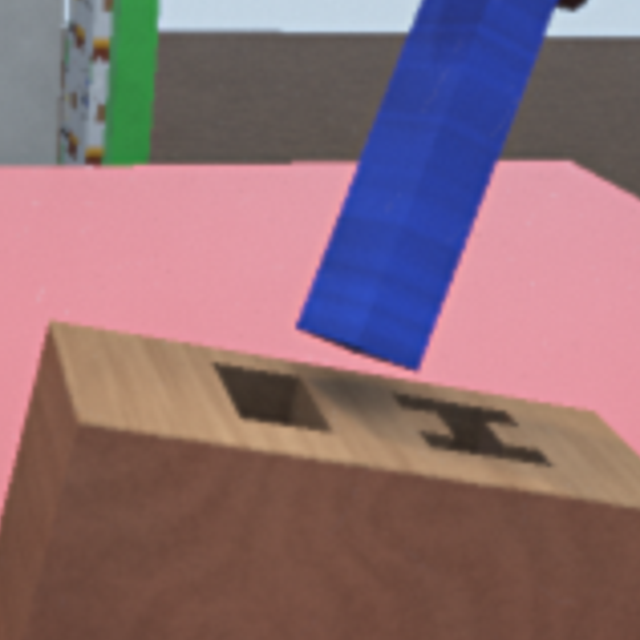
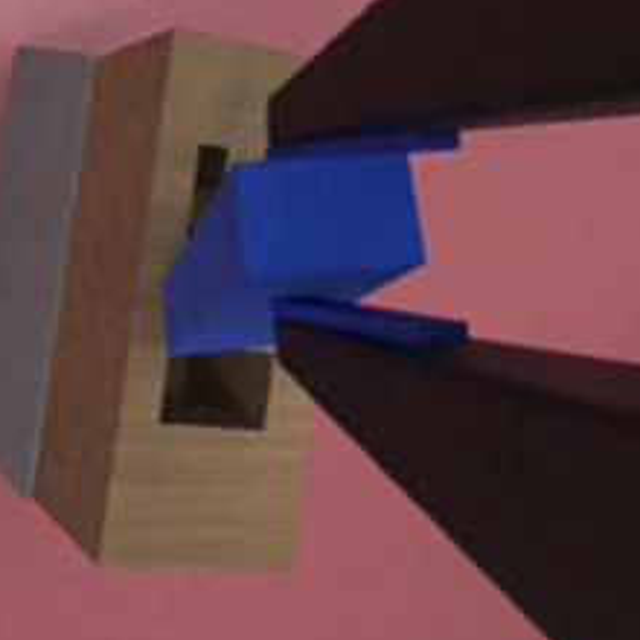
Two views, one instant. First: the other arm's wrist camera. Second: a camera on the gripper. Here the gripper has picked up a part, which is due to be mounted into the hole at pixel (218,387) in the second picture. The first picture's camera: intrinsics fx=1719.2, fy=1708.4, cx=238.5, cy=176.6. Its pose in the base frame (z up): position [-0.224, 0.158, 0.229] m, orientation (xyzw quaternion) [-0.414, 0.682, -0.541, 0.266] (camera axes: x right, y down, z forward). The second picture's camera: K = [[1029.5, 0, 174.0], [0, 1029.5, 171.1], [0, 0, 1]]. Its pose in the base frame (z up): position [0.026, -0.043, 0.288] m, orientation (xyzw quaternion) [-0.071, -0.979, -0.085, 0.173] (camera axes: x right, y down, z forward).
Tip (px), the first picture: [354, 350]
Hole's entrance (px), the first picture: [271, 396]
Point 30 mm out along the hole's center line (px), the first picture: [325, 203]
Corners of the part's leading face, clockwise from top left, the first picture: [294, 328], [356, 347], [418, 373], [353, 353]
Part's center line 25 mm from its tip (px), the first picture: [413, 195]
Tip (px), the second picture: [217, 316]
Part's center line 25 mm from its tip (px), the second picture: [243, 291]
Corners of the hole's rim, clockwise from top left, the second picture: [169, 341], [274, 352], [264, 431], [158, 423]
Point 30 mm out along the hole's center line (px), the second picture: [304, 421]
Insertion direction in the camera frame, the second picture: [-0.38, 0.03, 0.92]
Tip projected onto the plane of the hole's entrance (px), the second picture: [199, 311]
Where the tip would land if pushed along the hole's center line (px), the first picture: [341, 394]
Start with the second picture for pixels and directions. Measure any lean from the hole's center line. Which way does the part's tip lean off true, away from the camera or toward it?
Away
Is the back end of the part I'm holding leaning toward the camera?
Yes.
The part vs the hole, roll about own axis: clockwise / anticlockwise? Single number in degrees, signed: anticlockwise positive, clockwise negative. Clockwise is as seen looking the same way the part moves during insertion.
11
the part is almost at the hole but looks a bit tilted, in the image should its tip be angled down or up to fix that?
its tip should be angled up.
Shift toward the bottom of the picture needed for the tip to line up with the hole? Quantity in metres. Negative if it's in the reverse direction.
0.011
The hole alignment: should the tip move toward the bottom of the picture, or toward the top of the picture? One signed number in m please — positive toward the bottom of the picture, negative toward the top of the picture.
0.011
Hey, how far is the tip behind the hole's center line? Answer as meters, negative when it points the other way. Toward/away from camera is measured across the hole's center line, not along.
-0.008
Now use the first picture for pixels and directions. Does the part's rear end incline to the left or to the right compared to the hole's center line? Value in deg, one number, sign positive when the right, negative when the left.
5
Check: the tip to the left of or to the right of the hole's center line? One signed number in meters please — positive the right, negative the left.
0.010
